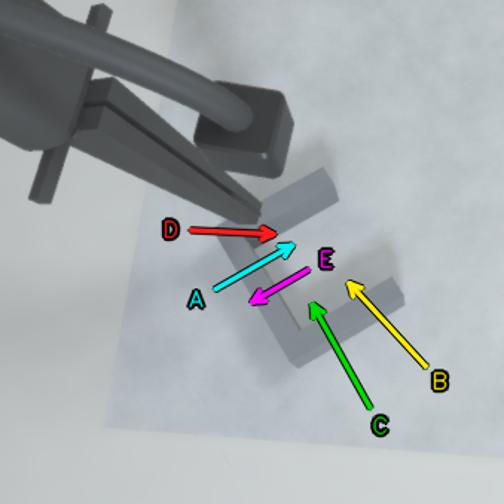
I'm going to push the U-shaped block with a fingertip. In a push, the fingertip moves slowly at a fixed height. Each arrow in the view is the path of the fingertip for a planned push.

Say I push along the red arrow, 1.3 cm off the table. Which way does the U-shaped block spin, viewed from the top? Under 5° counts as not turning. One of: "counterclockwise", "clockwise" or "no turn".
clockwise

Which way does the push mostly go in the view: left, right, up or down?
right

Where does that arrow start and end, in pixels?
From [191, 230] to [273, 234]
